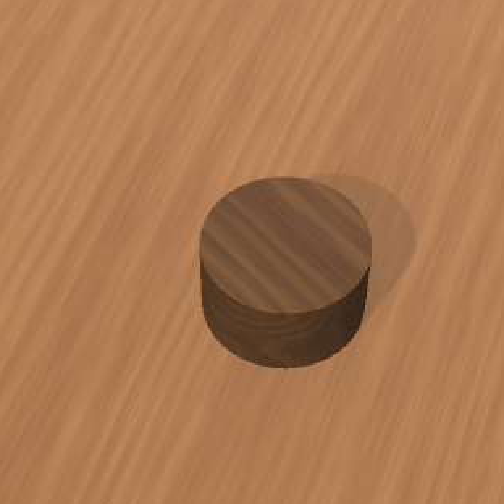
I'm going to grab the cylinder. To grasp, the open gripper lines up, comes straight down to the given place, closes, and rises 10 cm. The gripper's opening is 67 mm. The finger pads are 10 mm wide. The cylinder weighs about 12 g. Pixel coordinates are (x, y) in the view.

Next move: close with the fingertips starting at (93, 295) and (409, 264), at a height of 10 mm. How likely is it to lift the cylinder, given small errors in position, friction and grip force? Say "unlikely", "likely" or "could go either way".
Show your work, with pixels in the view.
Way in: clear.
The fingers overlap it by 10 mm from their tips.
Width at the pads: 35 mm
Once gripped, the pads press on it head-on.
Weight: about 12 g
Center of mass: (284, 272), 1 mm horizontally from the middle of where it's gripped
The pads can hold that.
Answer: likely
